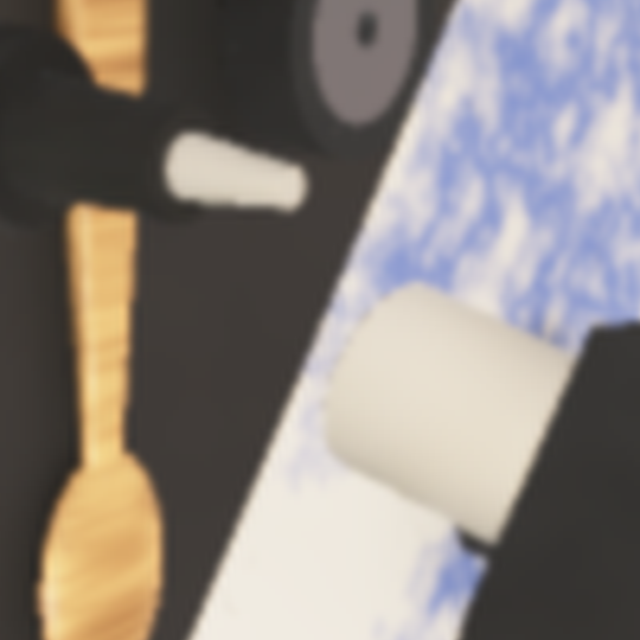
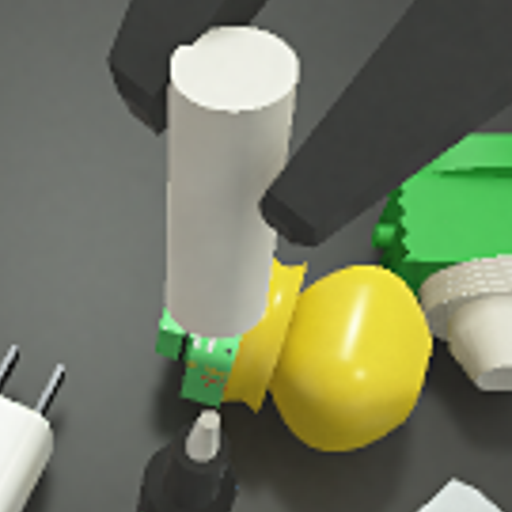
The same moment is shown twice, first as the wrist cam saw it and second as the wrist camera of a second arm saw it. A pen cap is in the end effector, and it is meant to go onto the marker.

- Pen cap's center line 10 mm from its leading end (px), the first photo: (493, 429)
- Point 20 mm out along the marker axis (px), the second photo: (229, 355)
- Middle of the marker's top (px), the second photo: (209, 419)

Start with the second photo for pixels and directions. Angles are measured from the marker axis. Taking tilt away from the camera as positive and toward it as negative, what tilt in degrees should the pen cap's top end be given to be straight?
-9°

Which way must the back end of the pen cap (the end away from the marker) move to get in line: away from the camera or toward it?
Toward it
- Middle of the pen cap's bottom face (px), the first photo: (383, 373)
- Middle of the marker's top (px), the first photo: (292, 187)
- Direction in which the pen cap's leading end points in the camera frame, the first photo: [-0.83, -0.44, 0.35]

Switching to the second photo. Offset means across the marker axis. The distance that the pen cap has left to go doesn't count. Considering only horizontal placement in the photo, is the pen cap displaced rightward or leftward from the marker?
It's displaced leftward.

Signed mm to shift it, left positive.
-3.8 mm
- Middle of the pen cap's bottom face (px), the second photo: (216, 301)

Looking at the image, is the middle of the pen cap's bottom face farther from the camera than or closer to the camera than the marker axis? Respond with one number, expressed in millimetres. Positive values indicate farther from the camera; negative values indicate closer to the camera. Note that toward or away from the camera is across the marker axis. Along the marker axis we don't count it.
11.9
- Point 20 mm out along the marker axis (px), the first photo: (517, 235)
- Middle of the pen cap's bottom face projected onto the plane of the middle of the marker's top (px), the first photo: (236, 336)
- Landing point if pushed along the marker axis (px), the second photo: (204, 347)
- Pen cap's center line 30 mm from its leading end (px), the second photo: (229, 130)
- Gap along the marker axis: 13.3 mm

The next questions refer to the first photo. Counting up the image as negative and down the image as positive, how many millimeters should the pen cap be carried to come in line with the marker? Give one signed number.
-12.0 mm

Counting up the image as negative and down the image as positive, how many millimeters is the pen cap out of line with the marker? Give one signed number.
+12.0 mm
